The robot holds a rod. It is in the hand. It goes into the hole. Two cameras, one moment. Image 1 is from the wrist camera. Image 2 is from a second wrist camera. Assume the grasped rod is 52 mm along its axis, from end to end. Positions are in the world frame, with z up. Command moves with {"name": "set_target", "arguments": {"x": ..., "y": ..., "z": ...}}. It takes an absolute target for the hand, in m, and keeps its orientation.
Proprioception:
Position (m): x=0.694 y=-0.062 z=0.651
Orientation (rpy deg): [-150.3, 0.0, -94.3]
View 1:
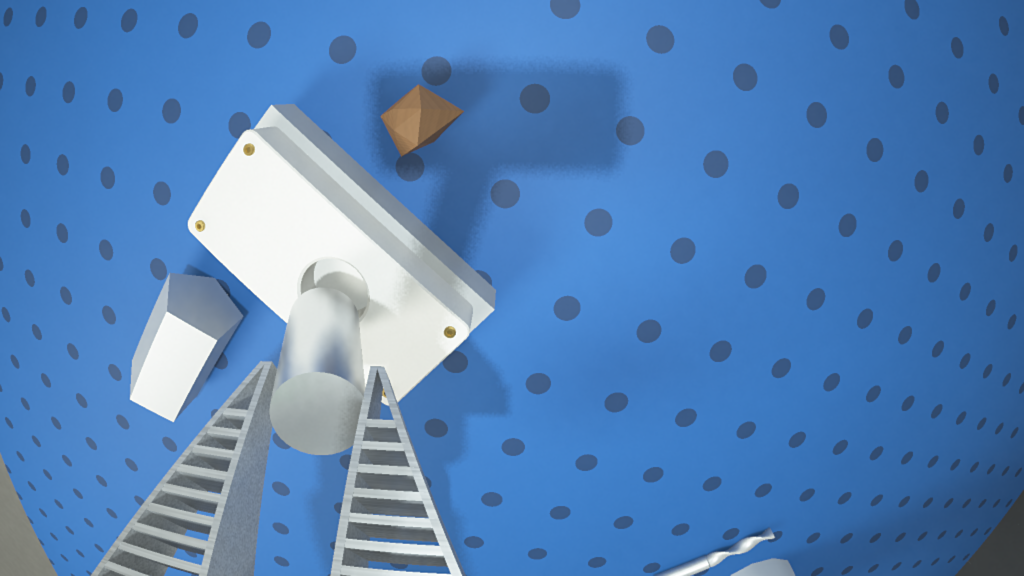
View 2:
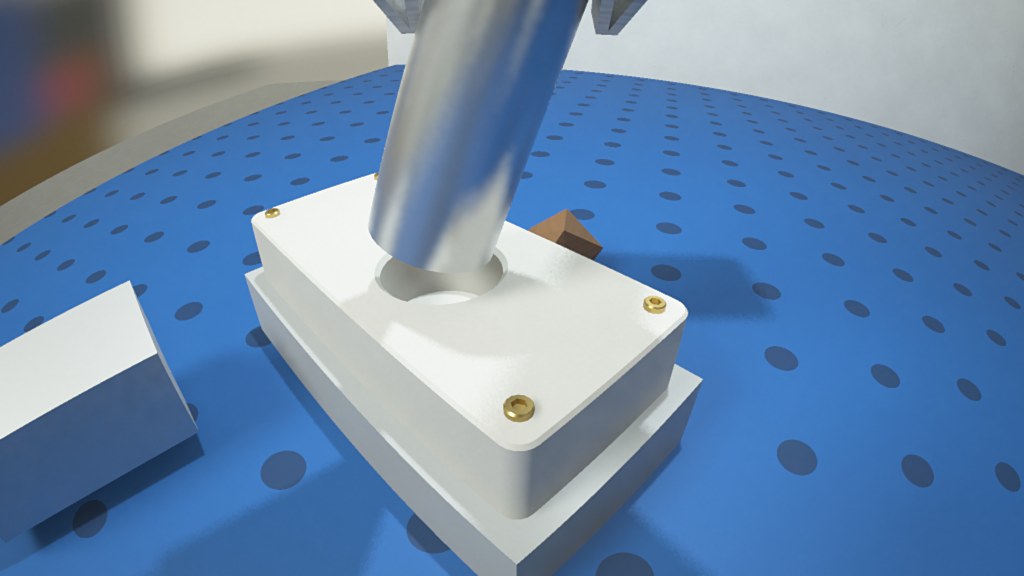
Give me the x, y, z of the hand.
x=0.694 y=-0.062 z=0.651

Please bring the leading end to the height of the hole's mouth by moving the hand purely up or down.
{"name": "set_target", "arguments": {"x": 0.694, "y": -0.062, "z": 0.642}}

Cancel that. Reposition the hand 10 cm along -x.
{"name": "set_target", "arguments": {"x": 0.594, "y": -0.062, "z": 0.651}}

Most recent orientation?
[-150.3, 0.0, -94.3]
